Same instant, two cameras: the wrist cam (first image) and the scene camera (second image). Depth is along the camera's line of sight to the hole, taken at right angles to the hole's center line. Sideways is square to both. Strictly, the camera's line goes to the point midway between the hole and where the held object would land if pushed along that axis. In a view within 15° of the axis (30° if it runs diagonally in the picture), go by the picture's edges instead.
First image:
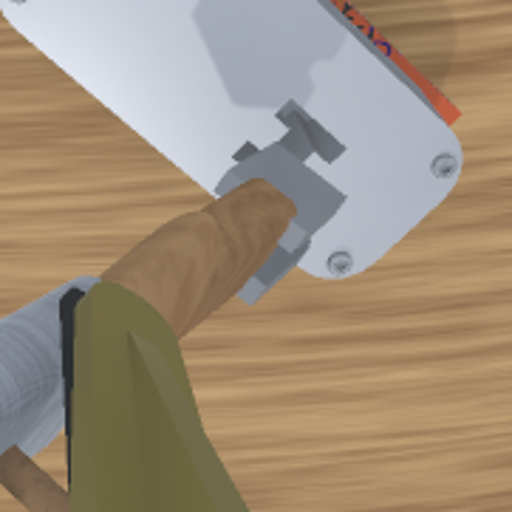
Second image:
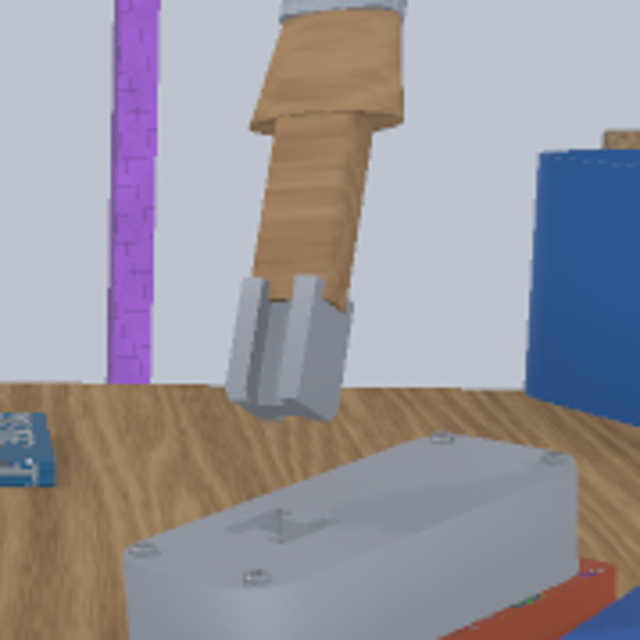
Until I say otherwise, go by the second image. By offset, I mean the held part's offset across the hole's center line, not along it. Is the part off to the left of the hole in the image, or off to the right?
It's off to the right.
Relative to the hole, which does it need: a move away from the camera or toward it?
toward
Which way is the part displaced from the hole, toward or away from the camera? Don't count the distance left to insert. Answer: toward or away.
away
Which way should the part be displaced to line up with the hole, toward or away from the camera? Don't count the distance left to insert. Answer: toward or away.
toward
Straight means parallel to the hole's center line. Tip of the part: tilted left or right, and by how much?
Left by 12°
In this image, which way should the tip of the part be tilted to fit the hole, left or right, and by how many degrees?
Right, 12 degrees
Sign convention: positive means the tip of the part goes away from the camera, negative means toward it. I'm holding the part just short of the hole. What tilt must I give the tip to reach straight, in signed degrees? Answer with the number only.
31
